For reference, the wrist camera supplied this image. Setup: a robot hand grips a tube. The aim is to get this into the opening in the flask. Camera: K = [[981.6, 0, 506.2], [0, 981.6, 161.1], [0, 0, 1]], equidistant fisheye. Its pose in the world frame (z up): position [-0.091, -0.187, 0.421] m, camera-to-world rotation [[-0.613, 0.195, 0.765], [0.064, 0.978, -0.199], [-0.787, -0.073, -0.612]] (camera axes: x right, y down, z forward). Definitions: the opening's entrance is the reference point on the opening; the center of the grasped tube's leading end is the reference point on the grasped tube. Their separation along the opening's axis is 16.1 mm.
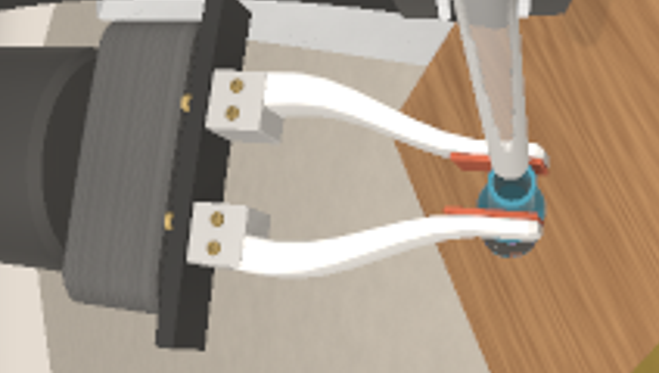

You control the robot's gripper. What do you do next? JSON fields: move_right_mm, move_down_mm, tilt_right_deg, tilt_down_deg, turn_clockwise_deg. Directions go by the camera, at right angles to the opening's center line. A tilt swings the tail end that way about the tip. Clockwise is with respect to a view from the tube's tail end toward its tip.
{"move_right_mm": 0.6, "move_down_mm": 2.3, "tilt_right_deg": 2, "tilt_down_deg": 2, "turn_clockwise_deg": 0}
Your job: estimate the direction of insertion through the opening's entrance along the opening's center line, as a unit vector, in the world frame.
[0.79, 0.00, -0.61]
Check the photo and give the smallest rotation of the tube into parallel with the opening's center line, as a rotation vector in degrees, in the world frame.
[-2, -2, -2]
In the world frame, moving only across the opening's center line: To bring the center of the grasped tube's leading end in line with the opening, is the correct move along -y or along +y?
+y
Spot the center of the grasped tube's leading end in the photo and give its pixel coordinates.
[510, 160]
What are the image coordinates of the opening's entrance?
[512, 182]
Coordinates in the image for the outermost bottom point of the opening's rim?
[512, 201]
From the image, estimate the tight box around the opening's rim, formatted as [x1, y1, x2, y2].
[493, 163, 531, 201]
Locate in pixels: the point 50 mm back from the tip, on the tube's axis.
[500, 96]
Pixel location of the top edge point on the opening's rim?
[512, 163]
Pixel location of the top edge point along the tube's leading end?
[510, 142]
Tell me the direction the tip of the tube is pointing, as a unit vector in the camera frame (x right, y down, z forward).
[0.04, 0.24, 0.97]
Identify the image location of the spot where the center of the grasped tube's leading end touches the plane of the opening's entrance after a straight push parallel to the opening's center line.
[509, 173]
